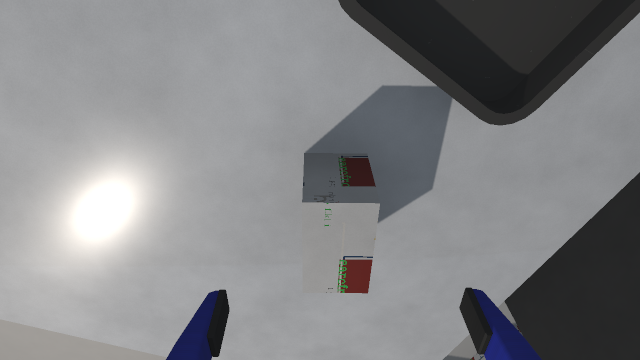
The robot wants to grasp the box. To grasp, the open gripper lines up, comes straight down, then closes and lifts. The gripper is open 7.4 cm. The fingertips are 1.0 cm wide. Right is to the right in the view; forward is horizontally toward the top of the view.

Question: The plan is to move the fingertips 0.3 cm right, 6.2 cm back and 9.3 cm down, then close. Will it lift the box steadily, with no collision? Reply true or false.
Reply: true
